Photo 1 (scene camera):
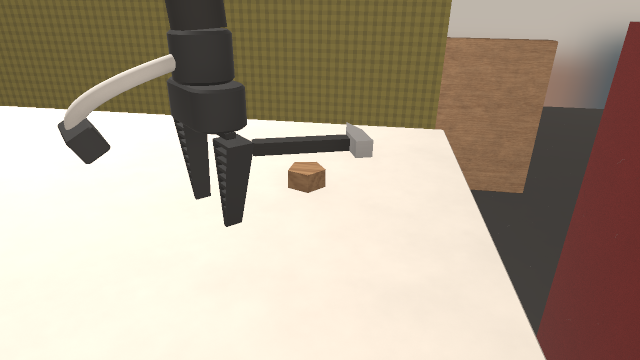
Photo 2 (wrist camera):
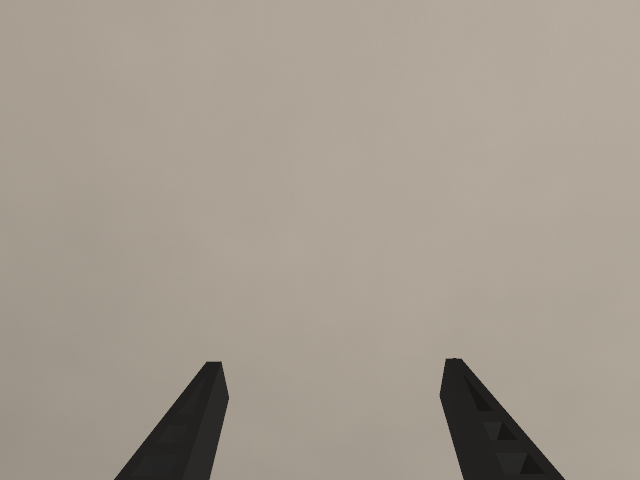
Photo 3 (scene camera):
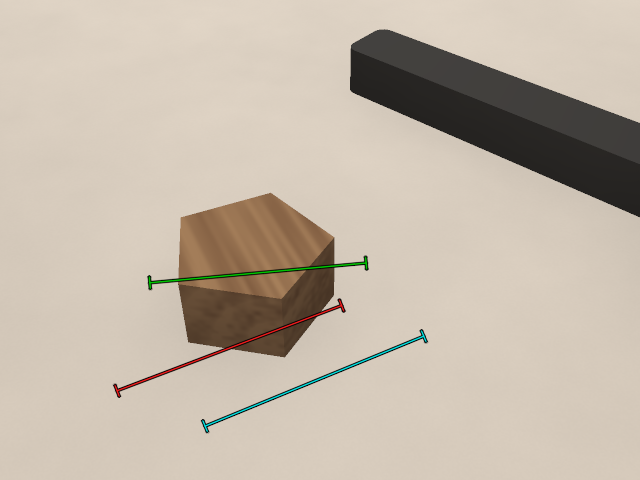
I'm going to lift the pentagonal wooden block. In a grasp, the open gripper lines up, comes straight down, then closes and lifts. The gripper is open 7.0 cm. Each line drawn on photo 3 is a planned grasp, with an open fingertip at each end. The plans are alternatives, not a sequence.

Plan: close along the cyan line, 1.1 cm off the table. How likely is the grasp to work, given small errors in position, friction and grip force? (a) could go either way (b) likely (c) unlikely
c

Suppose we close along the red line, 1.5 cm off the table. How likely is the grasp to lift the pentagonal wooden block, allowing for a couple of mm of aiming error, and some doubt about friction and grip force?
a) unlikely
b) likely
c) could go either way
a
